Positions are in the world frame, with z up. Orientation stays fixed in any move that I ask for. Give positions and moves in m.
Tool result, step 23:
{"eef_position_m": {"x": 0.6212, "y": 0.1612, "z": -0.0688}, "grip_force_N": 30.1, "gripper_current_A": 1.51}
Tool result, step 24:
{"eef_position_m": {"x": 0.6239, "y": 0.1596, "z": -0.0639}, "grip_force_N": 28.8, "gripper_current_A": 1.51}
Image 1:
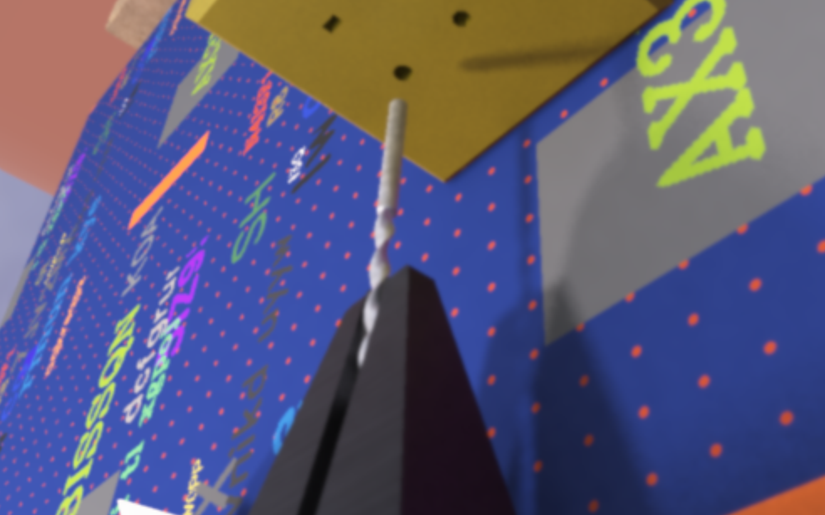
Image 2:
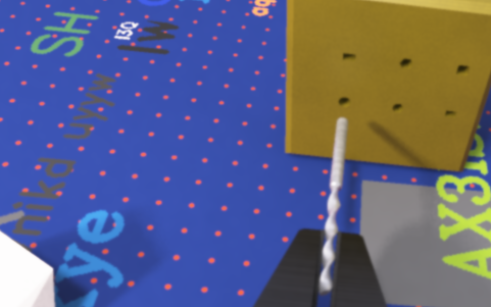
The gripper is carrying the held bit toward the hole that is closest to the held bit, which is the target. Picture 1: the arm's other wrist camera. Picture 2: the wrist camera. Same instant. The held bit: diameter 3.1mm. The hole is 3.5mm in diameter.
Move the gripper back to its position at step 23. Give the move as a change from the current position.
{"x": -0.0027, "y": 0.0016, "z": -0.0049}

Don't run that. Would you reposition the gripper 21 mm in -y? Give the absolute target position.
{"x": 0.6239, "y": 0.1386, "z": -0.0639}
